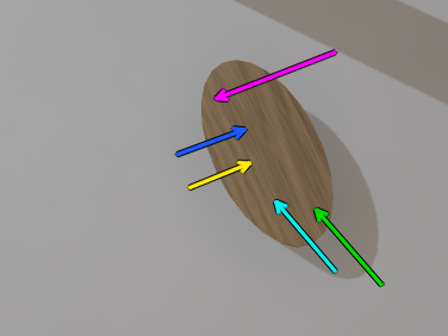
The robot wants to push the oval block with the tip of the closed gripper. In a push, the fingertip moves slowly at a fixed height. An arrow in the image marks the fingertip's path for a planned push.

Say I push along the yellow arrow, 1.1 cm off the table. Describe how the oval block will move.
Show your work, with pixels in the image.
The push goes from [189, 187] to [249, 163].
In the image, it goes mostly right.
The center of mass is at [267, 155].
The push's line passes through the center of mass.
Pushing right, through the center of mass, slides it with almost no turn.
Answer: It slides along with almost no turn.
